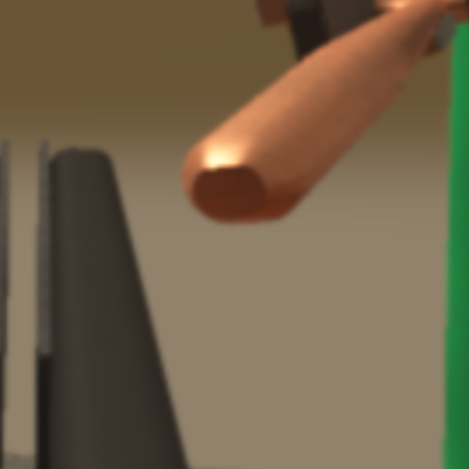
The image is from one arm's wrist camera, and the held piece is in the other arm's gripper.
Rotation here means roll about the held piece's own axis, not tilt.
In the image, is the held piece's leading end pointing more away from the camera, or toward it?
toward

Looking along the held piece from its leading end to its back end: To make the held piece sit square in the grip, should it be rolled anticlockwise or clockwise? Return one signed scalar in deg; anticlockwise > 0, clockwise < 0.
+3

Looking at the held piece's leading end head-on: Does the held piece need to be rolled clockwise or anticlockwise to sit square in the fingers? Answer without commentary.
anticlockwise

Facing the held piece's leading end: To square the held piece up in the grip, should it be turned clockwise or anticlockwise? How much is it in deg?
anticlockwise, 3 degrees
